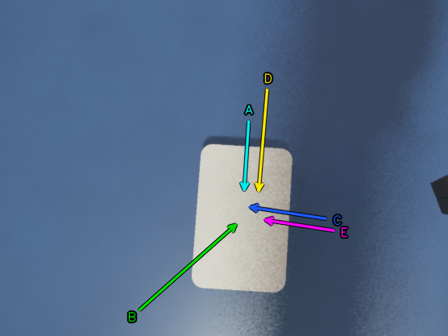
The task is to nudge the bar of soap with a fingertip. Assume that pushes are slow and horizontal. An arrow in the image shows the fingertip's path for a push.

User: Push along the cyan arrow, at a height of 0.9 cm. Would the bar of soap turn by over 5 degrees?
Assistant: No
